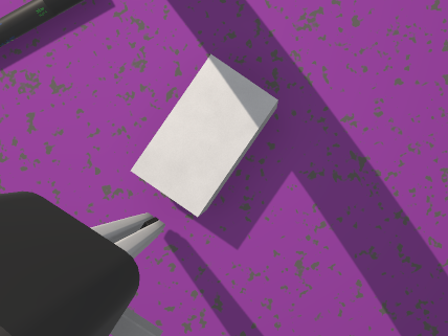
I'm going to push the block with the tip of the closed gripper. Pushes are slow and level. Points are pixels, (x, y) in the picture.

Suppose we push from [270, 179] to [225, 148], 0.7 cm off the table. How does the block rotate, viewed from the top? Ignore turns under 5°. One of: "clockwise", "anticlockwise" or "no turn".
no turn

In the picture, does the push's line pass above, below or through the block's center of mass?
Through it

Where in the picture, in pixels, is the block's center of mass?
[208, 137]

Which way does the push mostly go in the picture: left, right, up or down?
left
